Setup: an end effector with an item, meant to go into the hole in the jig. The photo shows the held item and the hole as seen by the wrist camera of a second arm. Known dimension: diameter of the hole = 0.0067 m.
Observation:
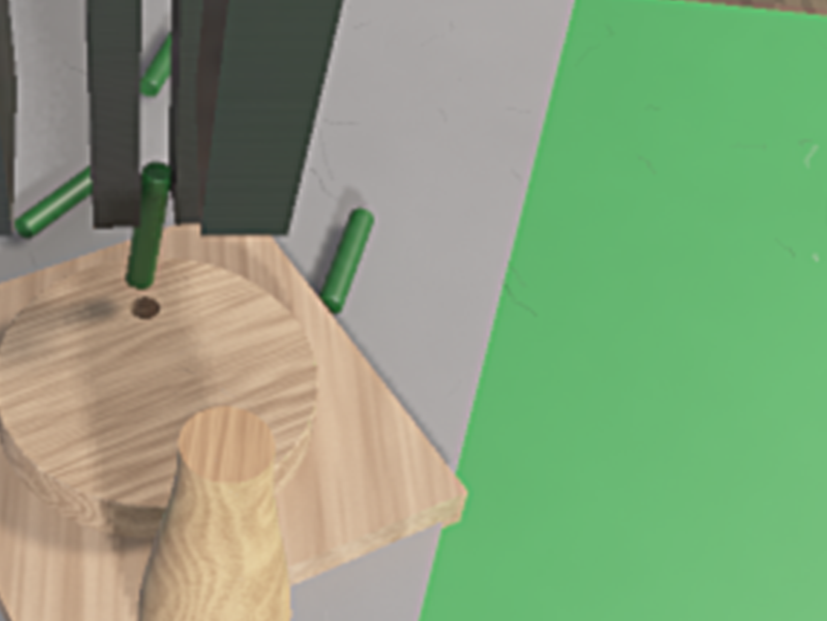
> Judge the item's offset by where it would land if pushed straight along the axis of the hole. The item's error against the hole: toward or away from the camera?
Away

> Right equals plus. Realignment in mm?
1.2 mm

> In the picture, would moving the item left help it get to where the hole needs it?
No

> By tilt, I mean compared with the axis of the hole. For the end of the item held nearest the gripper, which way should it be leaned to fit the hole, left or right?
left
